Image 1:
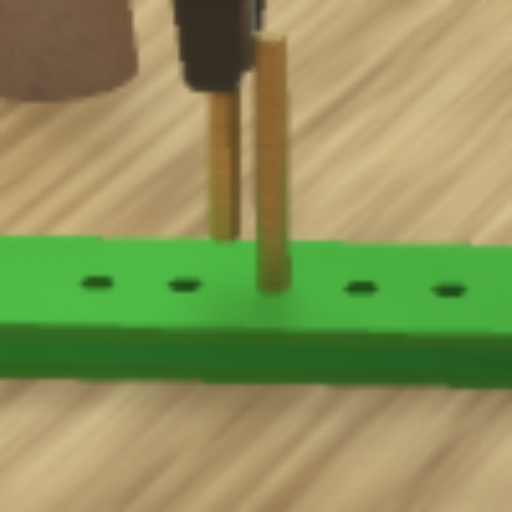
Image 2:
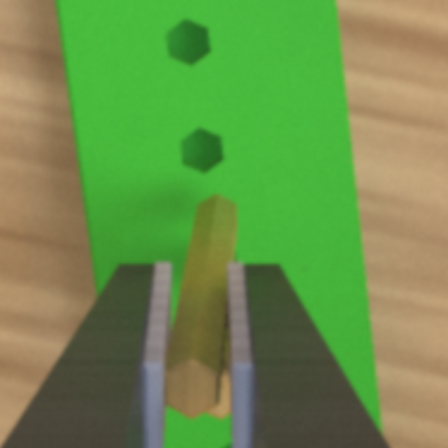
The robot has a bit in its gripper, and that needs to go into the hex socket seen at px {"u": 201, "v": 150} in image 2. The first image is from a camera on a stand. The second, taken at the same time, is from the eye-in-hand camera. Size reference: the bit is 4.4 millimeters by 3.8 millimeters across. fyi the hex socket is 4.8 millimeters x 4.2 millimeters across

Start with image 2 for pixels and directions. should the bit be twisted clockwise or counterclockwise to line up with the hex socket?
counterclockwise
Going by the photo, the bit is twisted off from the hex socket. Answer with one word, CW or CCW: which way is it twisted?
CW
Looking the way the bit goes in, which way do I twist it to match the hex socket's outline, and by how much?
Counterclockwise, 7°
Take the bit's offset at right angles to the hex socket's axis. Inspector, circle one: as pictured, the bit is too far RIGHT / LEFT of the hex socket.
Right
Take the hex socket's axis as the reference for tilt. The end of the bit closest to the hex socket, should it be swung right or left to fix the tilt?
It should be swung left.
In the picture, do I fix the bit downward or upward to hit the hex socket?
Fix it upward in the picture.
